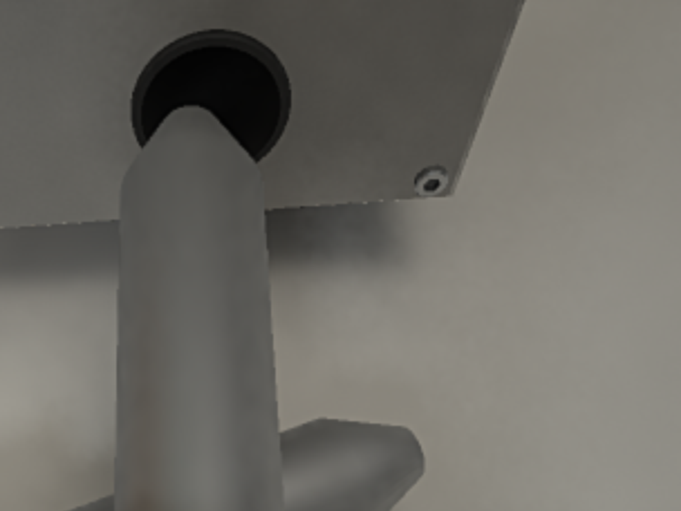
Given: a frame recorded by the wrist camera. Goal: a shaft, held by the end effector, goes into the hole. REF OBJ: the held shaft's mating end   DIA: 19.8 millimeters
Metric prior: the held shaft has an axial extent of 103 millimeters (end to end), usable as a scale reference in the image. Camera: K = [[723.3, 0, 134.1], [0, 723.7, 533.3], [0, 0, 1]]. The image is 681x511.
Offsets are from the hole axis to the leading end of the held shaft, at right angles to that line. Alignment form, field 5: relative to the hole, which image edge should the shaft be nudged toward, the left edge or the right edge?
Right edge

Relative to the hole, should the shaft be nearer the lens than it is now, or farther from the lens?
Farther

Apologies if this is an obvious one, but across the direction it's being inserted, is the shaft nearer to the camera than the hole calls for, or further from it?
nearer

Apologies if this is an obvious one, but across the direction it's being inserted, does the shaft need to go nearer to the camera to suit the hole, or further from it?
further

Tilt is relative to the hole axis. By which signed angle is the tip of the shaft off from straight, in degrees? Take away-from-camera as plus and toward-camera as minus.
-3°
